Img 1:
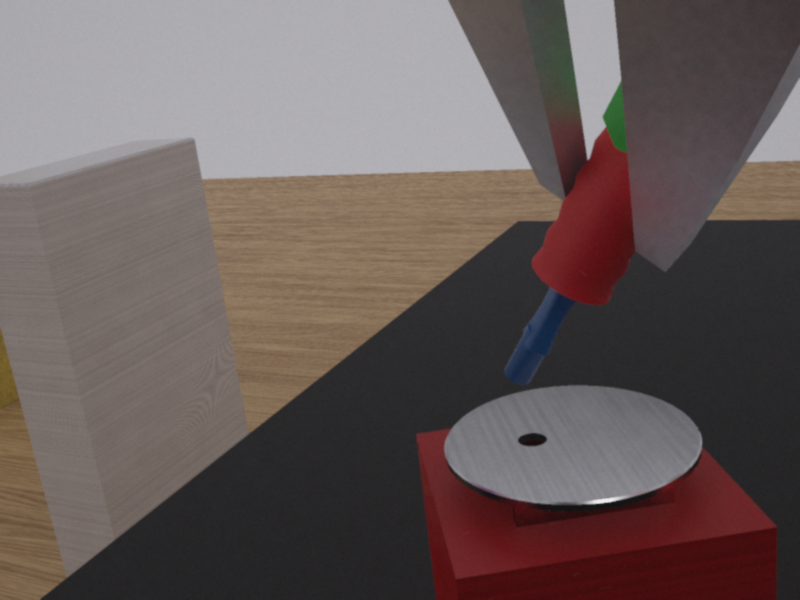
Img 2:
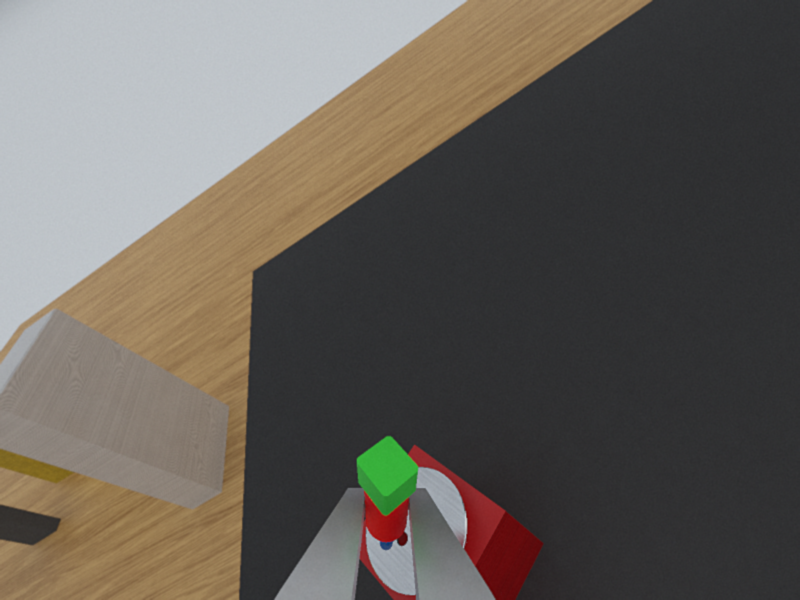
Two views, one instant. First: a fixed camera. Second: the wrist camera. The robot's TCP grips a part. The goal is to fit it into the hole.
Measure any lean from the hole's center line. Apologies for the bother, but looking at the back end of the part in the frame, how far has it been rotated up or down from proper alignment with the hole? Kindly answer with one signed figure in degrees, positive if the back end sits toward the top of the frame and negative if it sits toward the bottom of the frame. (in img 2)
+18°
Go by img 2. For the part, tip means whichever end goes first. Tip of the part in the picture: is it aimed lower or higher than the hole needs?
lower
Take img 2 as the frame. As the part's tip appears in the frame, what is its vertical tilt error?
Tip tilted down
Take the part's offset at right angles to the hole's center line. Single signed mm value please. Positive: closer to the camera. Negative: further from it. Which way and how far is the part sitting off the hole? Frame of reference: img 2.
3.3
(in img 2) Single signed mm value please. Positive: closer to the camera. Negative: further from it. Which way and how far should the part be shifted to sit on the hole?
-3.3
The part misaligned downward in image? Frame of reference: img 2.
Yes
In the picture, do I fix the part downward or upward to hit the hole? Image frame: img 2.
Fix it upward in the picture.
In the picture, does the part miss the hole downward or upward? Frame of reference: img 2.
It misses downward in the picture.
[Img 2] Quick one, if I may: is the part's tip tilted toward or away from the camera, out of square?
Away
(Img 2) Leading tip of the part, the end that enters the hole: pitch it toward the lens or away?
Toward the lens
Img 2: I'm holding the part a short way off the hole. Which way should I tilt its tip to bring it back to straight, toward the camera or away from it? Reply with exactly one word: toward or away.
toward
